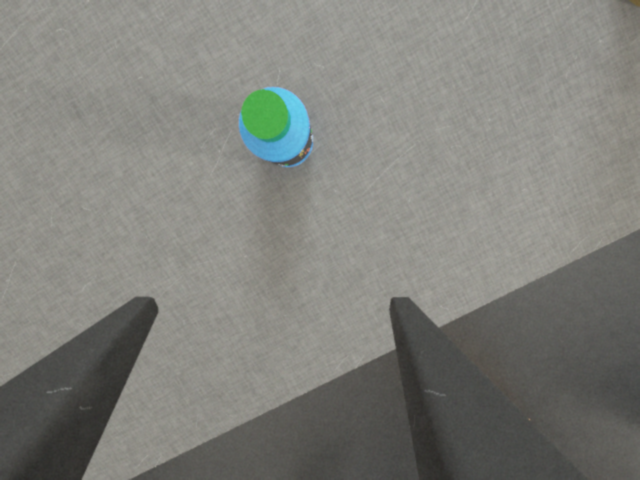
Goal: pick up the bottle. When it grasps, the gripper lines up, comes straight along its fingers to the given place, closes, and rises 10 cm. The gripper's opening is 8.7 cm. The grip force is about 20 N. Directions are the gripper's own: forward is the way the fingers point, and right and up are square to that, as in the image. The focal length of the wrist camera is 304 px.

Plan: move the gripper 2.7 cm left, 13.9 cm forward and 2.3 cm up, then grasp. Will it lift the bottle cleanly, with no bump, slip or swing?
Yes.

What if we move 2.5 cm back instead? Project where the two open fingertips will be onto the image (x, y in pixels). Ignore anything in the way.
[119, 363] and [404, 365]

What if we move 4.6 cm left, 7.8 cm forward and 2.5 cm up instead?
[122, 163] and [283, 162]

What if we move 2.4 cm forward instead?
[181, 261] and [380, 261]

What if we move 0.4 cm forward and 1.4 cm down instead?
[171, 320] and [384, 320]
